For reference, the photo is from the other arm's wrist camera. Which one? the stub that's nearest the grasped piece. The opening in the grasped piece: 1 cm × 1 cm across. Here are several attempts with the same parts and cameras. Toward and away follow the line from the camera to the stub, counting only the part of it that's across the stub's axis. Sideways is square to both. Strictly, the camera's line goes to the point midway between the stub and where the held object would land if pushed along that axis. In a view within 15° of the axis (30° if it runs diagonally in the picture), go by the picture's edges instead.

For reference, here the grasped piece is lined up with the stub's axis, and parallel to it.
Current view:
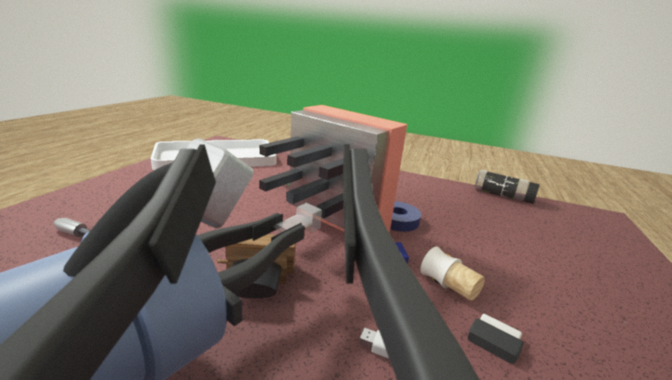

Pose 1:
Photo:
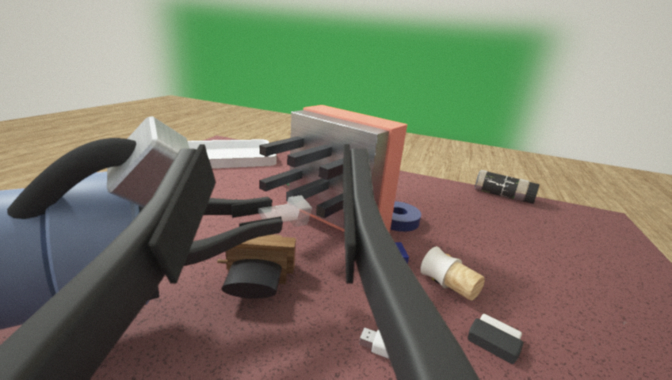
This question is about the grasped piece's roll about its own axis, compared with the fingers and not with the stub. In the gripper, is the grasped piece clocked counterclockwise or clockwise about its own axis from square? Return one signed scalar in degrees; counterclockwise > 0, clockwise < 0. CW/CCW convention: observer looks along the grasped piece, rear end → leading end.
1.5
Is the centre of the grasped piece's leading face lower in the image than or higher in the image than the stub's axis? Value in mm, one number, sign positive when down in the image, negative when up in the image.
-7.0
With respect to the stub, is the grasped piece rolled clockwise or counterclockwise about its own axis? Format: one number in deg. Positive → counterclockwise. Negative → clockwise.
-12.4
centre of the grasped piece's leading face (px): [304, 210]
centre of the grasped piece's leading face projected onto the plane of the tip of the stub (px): [321, 202]
